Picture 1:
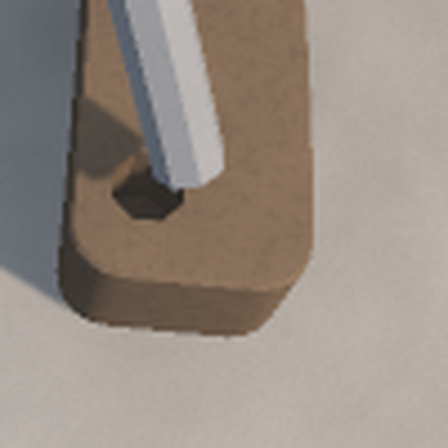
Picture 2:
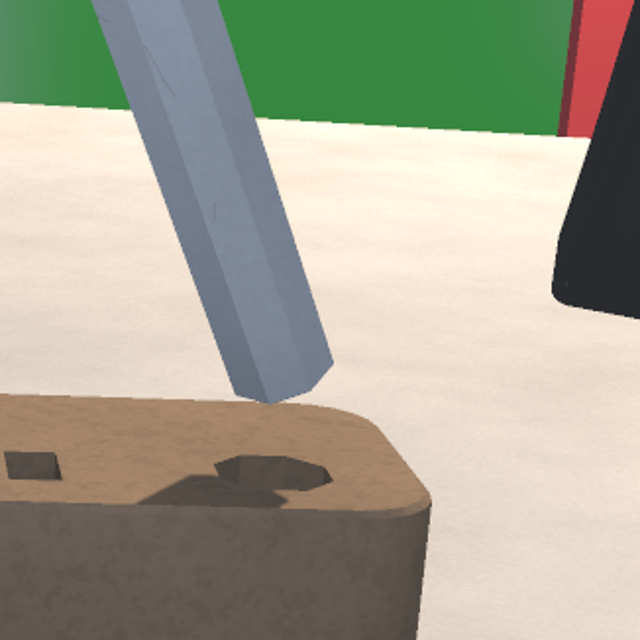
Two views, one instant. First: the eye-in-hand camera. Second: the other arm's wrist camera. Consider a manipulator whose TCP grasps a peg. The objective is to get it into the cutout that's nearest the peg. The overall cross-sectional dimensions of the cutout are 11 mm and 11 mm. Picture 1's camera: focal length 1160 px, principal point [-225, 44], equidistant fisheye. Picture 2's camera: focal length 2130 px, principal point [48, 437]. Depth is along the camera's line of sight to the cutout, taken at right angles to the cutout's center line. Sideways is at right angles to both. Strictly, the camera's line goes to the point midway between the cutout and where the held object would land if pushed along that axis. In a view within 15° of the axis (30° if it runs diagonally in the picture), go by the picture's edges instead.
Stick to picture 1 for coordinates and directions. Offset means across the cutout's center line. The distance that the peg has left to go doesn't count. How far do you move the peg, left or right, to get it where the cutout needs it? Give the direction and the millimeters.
4.7 mm left
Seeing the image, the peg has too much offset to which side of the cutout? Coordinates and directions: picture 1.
The right
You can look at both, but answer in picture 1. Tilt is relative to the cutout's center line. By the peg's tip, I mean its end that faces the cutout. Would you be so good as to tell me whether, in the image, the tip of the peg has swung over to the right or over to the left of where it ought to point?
It has swung 26.4° over to the right.
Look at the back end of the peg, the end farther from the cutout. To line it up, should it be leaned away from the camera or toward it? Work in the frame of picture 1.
Toward it
